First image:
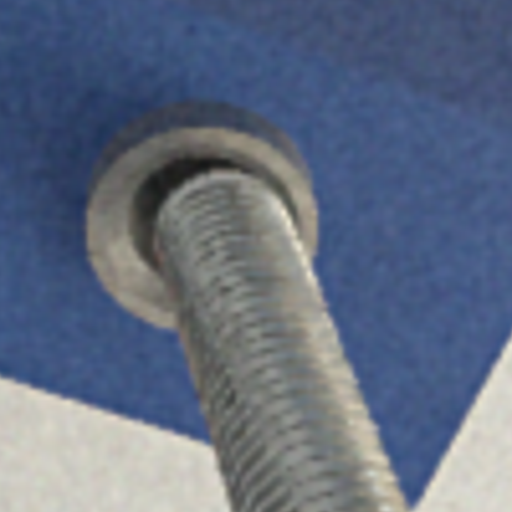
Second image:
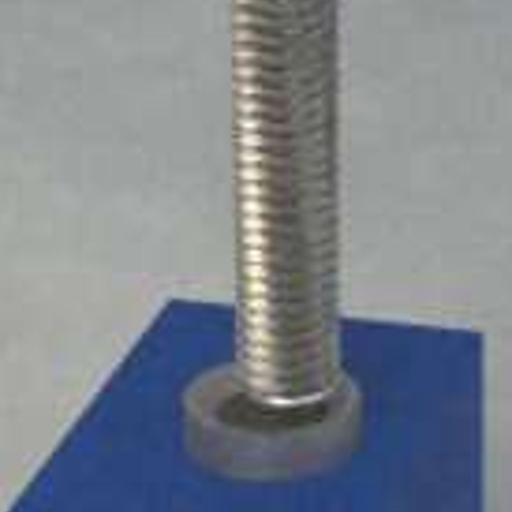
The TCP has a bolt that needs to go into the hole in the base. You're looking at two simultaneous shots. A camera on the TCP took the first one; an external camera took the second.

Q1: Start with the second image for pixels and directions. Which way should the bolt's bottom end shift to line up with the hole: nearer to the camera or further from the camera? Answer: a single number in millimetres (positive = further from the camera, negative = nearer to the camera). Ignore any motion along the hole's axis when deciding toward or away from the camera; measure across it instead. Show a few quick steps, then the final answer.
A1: The second image: leading end at [288, 380], hole at [272, 396]
The first image: leading end at [220, 229], hole at [202, 232]
Let g be the gap along the axis, d the offset away from the second image's camera, and s the offset to the right in the second image
s ≈ 1.9 mm
In the second image it looks 1.8 mm out along the axis: 0.89 g + 0.46 d = 1.8
In the first image it looks 1.6 mm across the axis (right is positive): -0.99 d + 0.13 s = 1.6
Solving: g = 2.7 mm, d = -1.4 mm
Answer: 1.4
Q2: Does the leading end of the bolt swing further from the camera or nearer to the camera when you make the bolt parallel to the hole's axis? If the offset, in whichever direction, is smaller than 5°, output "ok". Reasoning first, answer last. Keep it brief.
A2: If it were straight, the bolt would be seen about 63° from end-on
It's seen about 56° from end-on
Its tail end leans 63 - 56 = 7° nearer to the camera, so its leading end points further from the camera
Answer: nearer
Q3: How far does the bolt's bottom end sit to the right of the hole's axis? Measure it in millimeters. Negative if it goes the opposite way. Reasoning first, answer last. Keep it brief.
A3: Leading end at [288, 380], hole at [272, 396]
Gap along the axis ≈ 2.7 mm
Pushed straight in, it lands at [288, 401]
Its miss has a component of 16.2 px to the right
Scale that way ≈ 8.64 px/mm
Offset = 16.2 / 8.64 = 1.9 mm
Answer: 1.9
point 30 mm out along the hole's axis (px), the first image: [214, 416]
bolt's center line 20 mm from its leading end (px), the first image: [260, 344]
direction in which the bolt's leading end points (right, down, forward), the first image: [-0.22, -0.51, 0.83]
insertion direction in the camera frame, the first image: [-0.10, -0.52, 0.85]
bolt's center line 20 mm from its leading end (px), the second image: [286, 232]
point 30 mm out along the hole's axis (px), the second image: [265, 158]
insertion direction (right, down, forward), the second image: [-0.01, 0.90, 0.44]
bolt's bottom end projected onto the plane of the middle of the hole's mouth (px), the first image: [219, 215]
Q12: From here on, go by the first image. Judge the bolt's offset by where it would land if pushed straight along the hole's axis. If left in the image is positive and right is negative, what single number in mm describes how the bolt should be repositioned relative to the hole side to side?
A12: +1.6 mm
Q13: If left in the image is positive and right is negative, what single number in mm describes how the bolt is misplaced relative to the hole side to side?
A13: -1.6 mm
